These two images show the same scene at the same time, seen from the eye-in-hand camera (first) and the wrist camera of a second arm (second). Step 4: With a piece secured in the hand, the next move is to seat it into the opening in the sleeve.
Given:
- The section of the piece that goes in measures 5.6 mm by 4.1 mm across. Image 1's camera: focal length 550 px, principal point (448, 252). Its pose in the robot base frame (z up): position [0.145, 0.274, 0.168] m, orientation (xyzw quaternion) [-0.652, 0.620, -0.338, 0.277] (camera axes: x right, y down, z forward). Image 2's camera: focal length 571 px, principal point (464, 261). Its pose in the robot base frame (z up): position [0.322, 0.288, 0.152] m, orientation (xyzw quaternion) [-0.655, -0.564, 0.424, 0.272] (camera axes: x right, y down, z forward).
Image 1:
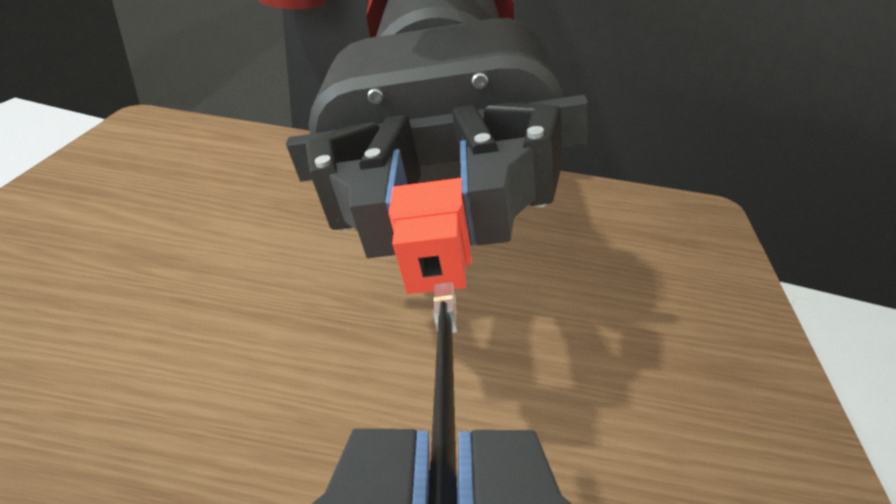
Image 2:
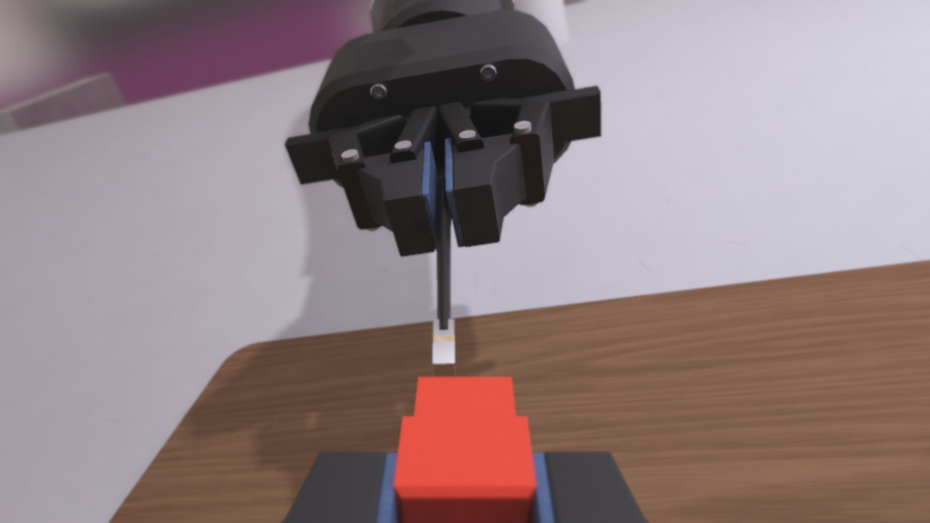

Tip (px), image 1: (445, 292)
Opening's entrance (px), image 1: (430, 266)
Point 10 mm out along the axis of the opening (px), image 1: (429, 294)
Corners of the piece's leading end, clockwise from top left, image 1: (434, 283), (452, 281), (456, 301), (438, 303)
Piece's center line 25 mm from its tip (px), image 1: (444, 365)
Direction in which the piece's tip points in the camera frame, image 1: [0.00, -0.50, 0.87]
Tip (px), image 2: (444, 372)
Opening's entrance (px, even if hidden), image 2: (464, 414)
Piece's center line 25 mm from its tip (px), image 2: (443, 285)
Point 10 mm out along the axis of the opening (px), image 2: (464, 376)
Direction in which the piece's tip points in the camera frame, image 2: [0.03, 0.63, -0.78]
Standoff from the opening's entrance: 10.4 mm
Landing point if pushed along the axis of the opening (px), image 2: (442, 412)
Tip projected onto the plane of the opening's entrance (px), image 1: (446, 263)
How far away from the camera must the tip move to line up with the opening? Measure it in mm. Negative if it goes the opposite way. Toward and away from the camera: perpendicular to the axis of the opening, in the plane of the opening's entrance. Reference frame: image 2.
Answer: +0.4
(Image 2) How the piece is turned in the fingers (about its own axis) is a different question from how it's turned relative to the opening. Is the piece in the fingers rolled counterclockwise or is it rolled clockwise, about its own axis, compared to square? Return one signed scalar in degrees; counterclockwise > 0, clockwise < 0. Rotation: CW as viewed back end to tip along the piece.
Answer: +10
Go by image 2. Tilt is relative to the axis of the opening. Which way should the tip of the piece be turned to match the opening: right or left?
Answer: Left
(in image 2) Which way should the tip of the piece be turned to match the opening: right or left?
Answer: Left
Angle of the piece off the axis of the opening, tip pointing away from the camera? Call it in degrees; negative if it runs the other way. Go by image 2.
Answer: +10
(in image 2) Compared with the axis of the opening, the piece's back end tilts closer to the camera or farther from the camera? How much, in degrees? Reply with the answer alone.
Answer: 10° closer
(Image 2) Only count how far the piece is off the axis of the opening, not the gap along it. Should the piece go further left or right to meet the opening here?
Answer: right
